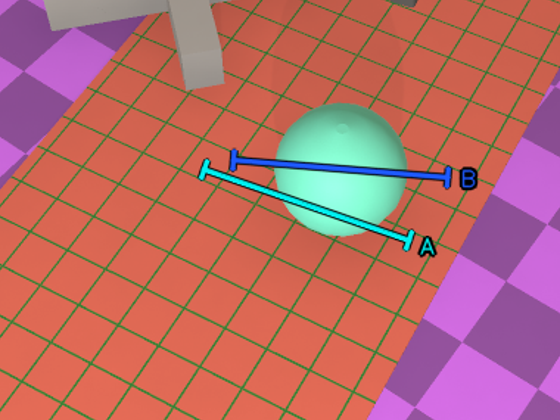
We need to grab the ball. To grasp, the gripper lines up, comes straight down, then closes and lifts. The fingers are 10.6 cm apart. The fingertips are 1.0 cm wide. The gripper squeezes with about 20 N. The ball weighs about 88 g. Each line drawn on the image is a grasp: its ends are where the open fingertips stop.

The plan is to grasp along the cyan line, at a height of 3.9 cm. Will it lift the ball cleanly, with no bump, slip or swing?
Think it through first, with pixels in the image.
Open fingertips: (204, 169) and (408, 240)
Way in: clear.
The fingers overlap it by 1.4 cm from their tips.
They meet a corner or a slope.
That's too steep for friction to hold.
Answer: No.
